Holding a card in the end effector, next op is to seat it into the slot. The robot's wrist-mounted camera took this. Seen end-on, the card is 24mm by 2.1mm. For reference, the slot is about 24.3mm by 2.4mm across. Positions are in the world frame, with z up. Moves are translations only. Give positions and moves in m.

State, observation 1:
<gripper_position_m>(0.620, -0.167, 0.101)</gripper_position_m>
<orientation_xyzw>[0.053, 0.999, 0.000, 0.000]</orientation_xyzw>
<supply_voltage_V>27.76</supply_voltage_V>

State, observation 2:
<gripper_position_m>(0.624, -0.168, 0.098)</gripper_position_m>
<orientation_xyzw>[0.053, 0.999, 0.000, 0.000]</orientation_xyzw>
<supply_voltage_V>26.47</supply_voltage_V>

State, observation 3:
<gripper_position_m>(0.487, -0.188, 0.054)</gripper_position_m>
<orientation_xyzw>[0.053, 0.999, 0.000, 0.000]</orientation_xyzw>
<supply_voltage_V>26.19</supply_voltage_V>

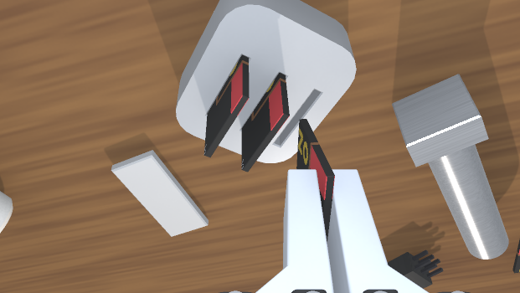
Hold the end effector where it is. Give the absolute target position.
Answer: (0.487, -0.188, 0.054)
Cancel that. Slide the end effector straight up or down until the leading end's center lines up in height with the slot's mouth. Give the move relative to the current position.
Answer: (0.000, 0.000, -0.017)
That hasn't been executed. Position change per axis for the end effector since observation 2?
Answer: (-0.137, -0.020, -0.044)
